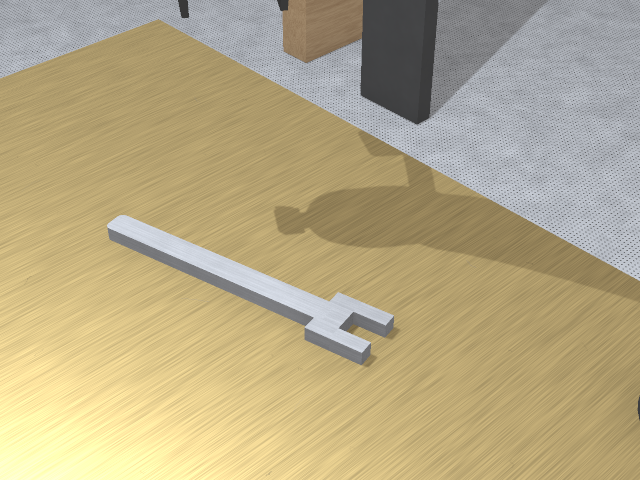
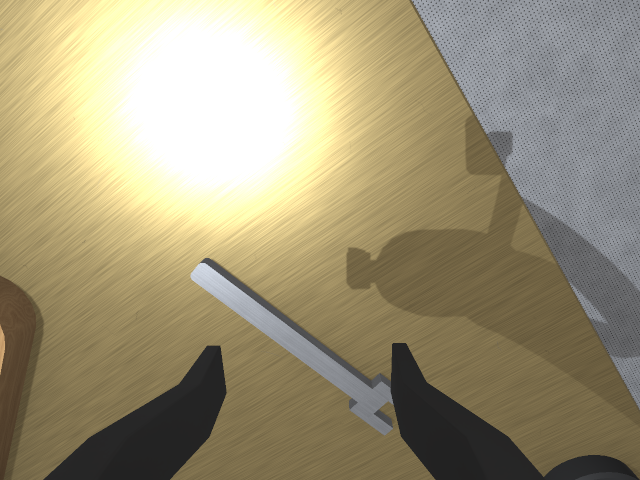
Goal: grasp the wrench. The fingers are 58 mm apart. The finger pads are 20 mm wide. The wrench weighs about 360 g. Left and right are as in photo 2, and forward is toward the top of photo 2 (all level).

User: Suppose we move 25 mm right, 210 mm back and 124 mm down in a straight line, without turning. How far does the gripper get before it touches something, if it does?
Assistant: All the way
